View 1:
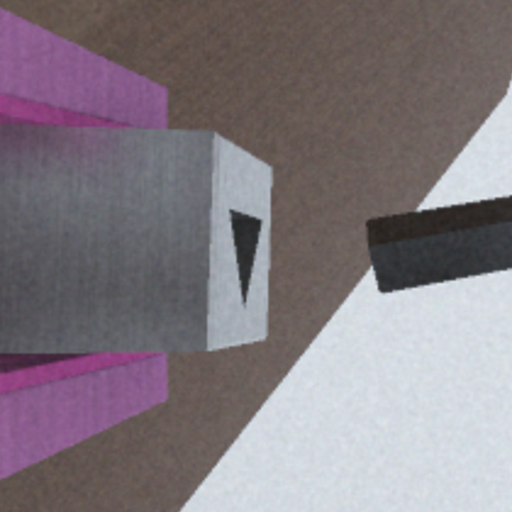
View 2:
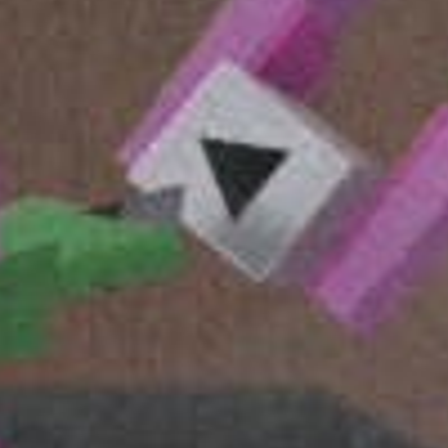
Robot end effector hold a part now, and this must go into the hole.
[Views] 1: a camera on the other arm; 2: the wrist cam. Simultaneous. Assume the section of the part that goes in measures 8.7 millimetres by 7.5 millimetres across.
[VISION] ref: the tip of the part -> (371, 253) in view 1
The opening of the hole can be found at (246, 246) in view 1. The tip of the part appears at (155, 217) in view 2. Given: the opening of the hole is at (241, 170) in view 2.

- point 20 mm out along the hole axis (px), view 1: (456, 248)
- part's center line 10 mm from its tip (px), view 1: (462, 237)
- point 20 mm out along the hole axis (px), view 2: (171, 143)
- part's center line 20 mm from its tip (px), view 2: (91, 237)
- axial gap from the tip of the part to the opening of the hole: 10.5 mm
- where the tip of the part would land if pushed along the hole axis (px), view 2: (193, 226)
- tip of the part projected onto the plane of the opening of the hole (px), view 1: (269, 252)

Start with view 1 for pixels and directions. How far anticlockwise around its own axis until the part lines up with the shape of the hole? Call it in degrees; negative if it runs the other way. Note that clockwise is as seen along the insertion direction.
-25

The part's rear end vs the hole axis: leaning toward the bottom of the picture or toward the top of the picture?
up

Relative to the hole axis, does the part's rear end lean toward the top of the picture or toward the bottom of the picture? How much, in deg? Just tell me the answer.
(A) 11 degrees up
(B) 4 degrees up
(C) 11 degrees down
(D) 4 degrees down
A

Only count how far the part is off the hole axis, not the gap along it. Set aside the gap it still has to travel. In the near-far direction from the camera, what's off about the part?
It's too far from the camera.

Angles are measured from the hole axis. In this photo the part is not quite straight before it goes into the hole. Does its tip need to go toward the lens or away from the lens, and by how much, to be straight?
Away from the lens, 6°
